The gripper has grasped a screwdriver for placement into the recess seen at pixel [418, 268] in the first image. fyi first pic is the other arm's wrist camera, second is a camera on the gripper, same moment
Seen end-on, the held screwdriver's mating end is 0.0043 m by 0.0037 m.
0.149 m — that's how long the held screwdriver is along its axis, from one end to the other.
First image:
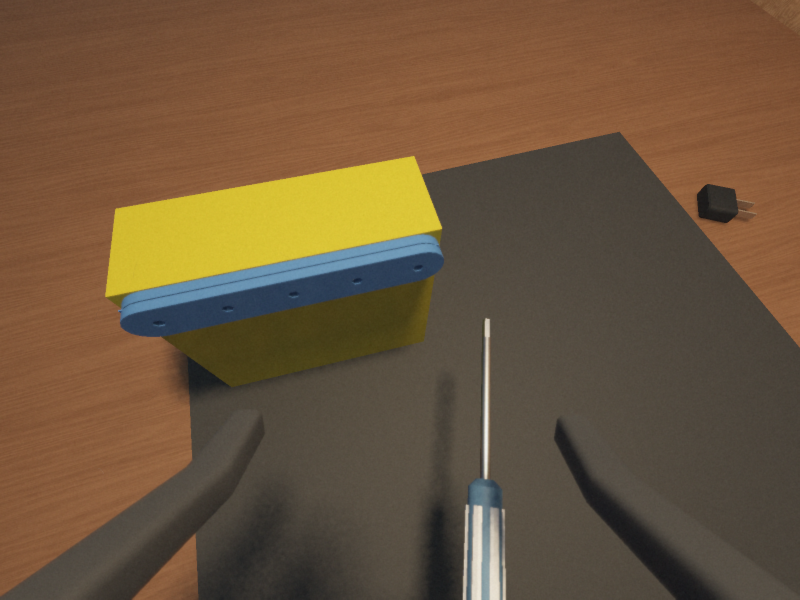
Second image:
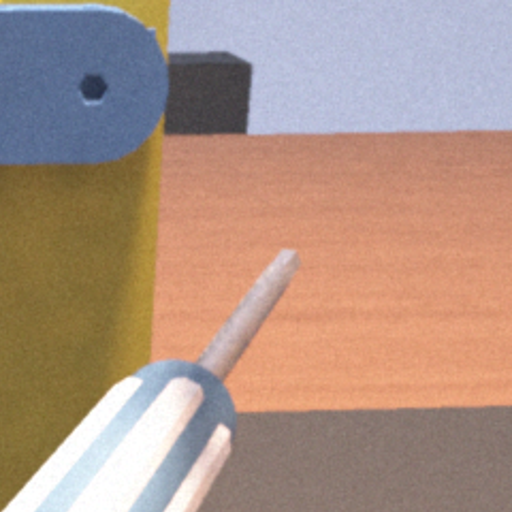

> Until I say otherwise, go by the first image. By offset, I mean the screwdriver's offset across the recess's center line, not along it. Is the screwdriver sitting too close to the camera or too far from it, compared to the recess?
Too far
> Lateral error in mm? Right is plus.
22 mm
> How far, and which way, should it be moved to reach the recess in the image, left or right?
22 mm left
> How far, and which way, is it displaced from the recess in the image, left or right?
22 mm right
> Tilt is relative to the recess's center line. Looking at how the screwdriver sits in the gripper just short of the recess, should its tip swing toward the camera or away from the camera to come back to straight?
Its tip should swing 6.5° toward the camera.
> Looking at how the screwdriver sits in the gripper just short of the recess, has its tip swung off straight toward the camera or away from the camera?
Its tip has swung 6.5° away from the camera.
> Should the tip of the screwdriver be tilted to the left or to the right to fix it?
The tip should be tilted to the left.
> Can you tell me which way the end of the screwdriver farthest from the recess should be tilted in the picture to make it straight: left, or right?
Right
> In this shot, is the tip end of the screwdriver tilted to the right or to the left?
It's tilted to the right.
